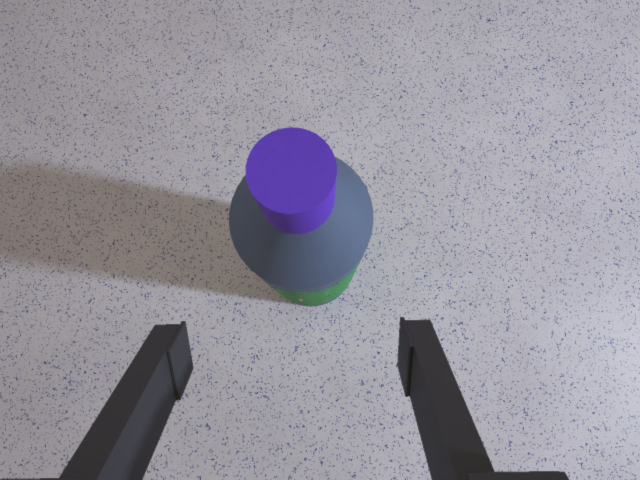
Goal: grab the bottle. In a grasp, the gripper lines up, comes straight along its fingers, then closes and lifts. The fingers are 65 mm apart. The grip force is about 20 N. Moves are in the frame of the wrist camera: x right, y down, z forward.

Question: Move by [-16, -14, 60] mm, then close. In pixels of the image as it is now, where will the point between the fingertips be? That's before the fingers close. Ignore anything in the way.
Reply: [265, 279]

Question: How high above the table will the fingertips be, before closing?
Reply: 110 mm

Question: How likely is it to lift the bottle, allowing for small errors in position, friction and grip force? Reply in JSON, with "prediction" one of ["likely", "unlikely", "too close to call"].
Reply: {"prediction": "unlikely"}

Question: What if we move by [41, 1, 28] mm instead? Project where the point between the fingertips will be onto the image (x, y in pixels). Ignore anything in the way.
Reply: [406, 328]

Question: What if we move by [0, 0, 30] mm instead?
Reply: [298, 322]

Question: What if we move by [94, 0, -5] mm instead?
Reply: [605, 347]

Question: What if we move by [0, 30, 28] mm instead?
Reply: [298, 405]

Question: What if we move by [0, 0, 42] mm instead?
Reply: [300, 318]

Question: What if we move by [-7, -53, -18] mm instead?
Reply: [265, 161]

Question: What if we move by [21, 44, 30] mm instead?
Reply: [354, 439]
